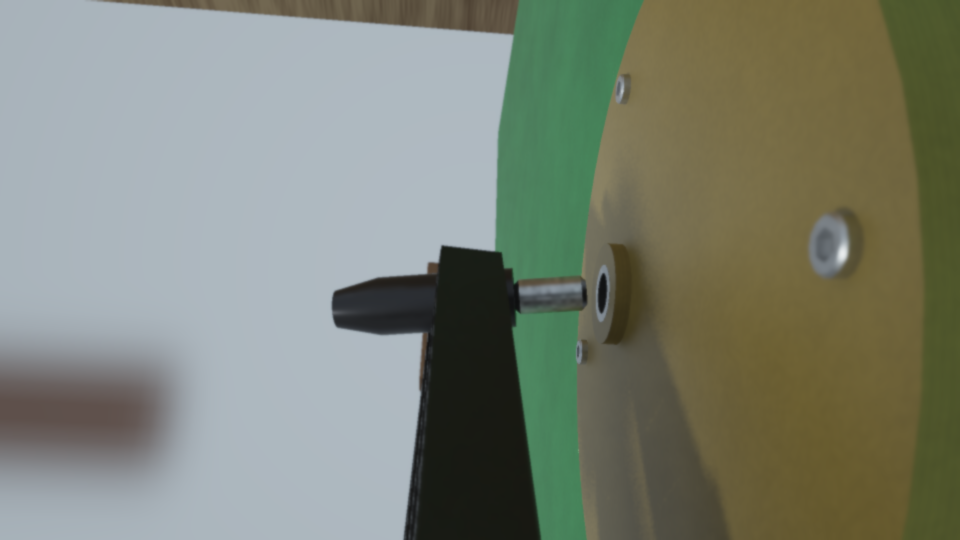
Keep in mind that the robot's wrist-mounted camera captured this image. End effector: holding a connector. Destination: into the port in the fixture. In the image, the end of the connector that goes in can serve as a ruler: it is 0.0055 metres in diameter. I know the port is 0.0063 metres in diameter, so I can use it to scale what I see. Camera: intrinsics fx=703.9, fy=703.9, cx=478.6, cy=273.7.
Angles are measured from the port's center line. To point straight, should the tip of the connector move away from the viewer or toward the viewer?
away
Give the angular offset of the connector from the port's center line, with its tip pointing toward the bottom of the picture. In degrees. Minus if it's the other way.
-7
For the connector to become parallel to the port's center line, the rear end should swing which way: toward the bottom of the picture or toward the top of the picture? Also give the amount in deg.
Up, 7°
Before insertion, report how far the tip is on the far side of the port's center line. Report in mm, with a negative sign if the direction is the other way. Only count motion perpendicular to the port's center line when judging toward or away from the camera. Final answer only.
0
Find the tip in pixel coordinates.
(586, 292)
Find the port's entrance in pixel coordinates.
(602, 293)
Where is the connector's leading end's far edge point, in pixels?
(585, 292)
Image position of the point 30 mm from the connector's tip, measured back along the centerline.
(393, 305)
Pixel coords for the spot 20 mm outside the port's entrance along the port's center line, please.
(472, 285)
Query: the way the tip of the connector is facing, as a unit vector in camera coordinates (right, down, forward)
[0.99, -0.07, -0.07]
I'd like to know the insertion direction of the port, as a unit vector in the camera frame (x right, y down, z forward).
[1.00, 0.06, 0.05]
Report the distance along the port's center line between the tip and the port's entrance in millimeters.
3 mm
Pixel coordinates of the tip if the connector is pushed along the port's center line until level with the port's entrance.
(602, 293)
